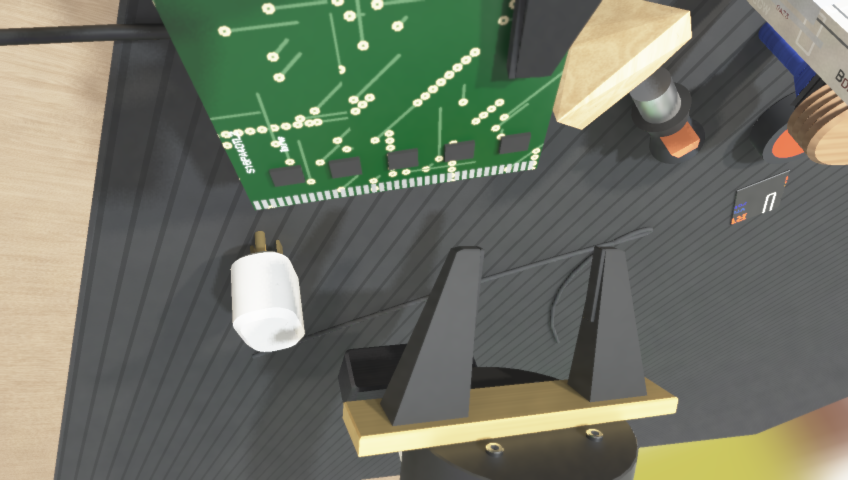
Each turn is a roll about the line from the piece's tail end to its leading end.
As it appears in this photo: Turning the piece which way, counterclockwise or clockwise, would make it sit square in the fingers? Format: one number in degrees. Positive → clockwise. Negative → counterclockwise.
9
